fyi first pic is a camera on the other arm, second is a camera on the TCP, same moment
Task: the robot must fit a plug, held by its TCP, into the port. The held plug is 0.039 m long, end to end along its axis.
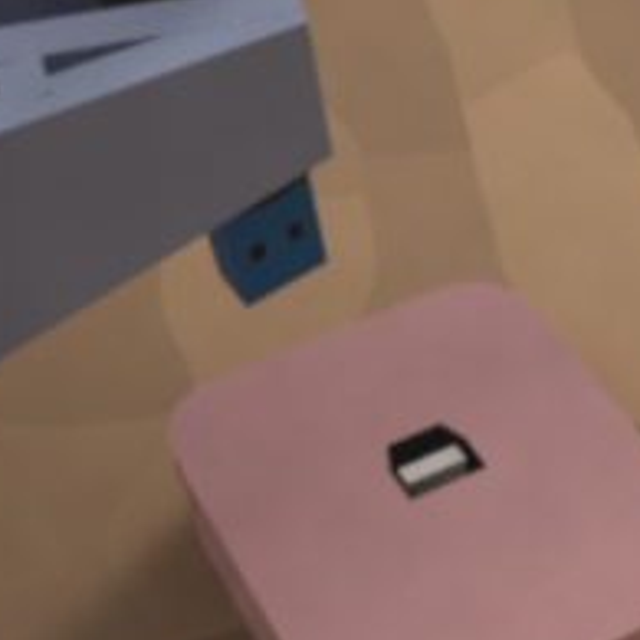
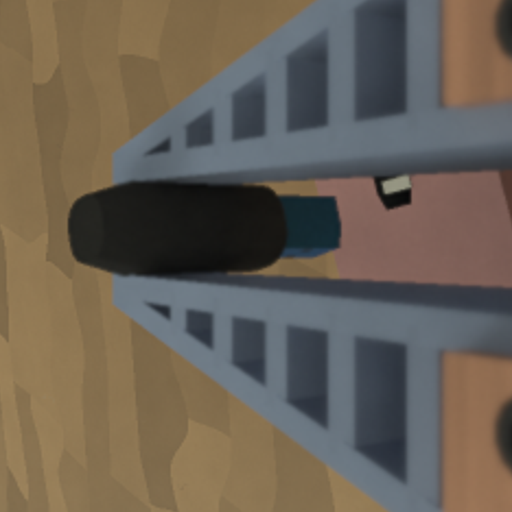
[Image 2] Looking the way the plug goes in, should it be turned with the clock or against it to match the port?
With it
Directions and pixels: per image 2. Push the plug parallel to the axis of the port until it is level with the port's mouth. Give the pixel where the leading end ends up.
x=446, y=198
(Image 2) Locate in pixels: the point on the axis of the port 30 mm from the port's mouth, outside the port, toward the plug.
x=254, y=216
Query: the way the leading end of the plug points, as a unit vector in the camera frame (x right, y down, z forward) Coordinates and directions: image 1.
[0.02, 0.44, 0.90]
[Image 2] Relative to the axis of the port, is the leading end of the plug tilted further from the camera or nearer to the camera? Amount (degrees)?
4 degrees further
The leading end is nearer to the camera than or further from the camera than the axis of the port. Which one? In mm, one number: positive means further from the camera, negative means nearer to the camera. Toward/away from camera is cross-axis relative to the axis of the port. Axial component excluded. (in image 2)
-10.8
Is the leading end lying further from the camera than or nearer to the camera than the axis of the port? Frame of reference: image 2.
Nearer
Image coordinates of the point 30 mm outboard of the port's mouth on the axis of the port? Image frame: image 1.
x=397, y=211
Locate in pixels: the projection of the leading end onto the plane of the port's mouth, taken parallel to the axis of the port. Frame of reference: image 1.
x=313, y=472
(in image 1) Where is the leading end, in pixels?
x=265, y=259
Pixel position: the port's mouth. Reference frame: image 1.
x=430, y=458
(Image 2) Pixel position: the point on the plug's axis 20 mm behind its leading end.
x=213, y=228
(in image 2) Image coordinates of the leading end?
x=322, y=228
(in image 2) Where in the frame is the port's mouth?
x=393, y=185
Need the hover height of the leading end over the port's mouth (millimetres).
26.6
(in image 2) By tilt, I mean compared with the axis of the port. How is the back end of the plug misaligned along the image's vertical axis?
Tilted up
